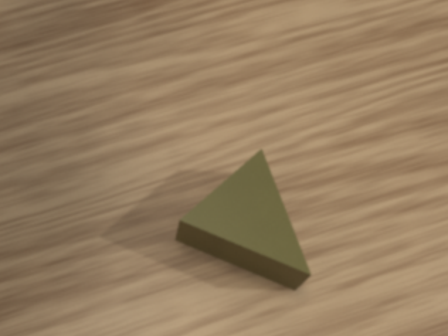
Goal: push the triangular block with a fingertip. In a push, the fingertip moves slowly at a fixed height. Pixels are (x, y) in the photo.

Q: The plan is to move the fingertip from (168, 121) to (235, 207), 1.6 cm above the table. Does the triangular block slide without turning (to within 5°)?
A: Yes
